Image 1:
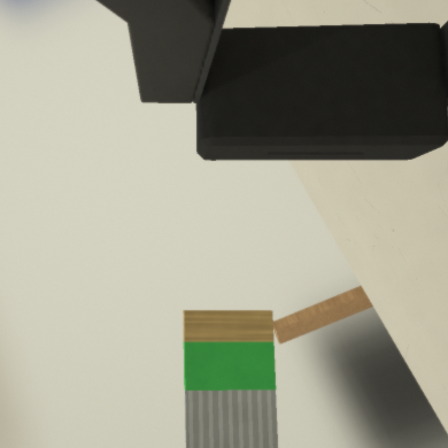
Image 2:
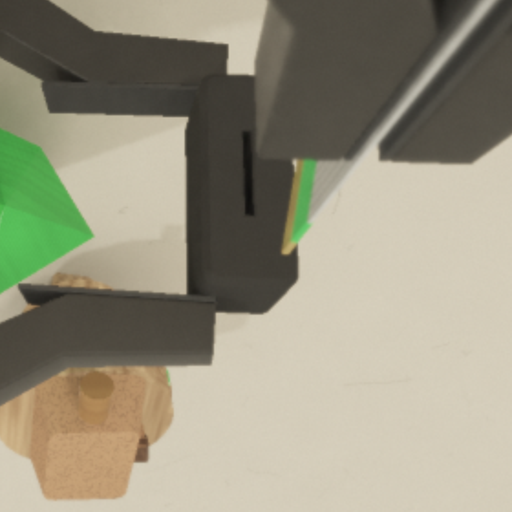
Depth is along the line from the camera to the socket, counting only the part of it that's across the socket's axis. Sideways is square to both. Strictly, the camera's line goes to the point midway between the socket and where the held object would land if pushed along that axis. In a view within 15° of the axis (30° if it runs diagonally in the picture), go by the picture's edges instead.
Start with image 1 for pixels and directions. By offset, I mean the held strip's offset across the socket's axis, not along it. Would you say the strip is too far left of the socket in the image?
Yes
